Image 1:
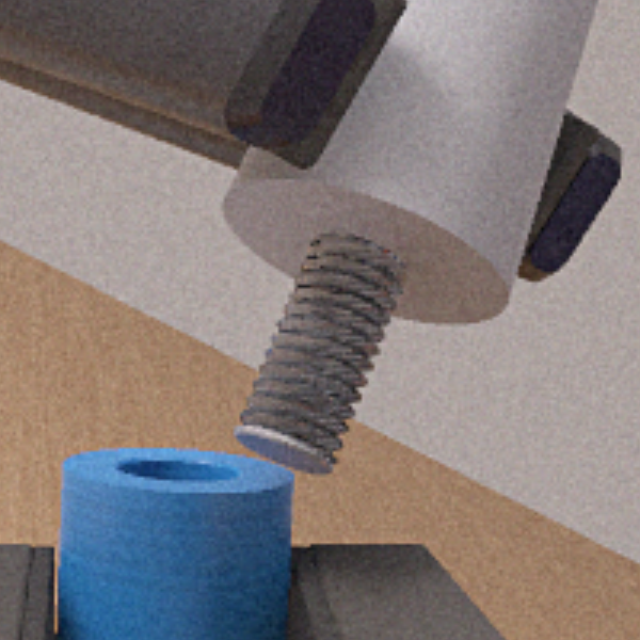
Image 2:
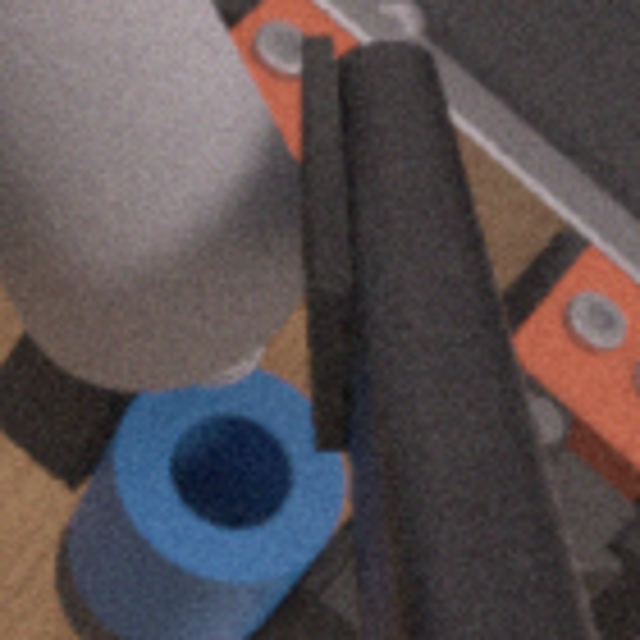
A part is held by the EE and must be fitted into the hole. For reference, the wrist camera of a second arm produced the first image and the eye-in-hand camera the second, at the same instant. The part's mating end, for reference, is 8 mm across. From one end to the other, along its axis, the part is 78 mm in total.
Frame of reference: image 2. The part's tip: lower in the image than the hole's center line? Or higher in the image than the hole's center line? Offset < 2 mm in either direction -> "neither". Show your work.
Leading end at (217, 342), hole at (231, 469)
Gap along the axis ≈ 2.5 mm
Pushed straight in, it lands at (209, 356)
Its miss has a component of 110.6 px toward the top of the picture
Scale that way ≈ 11.85 px/mm
Offset = 110.6 / 11.85 = 9.3 mm
=> higher
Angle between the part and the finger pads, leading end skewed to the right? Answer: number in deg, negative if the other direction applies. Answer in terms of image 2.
13
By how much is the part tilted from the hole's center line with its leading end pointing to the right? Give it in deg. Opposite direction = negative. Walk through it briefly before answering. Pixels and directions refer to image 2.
Leading end at (217, 342)
30 mm back along its center line: (111, 155)
If it were straight, that would be at (329, 151)
The difference has a component of 206.5 px to the left
At about 14.67 px/mm, that's 206.5 / 14.67 = 14.1 mm
Its tail end leans asin(14.1 / 30) = 28° that way, so its leading end points to the right
=> 28
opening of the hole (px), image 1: (177, 468)
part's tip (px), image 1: (281, 454)
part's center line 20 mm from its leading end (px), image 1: (374, 218)
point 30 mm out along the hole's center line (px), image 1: (195, 84)
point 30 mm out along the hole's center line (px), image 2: (346, 296)
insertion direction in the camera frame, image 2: [-0.25, 0.46, 0.85]
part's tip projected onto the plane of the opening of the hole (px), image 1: (279, 489)
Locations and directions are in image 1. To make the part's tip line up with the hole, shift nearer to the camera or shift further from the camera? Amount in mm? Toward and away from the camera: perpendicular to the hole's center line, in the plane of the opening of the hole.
5.5 mm further
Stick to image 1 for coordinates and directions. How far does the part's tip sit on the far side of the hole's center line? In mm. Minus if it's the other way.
-5.5
